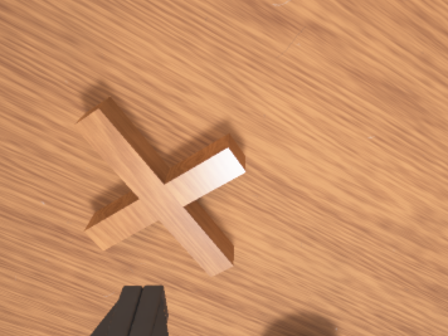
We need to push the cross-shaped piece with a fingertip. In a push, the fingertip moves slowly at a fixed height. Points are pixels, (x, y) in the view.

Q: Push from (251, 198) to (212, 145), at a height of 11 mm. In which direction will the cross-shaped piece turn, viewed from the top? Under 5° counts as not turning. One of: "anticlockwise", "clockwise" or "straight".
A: anticlockwise
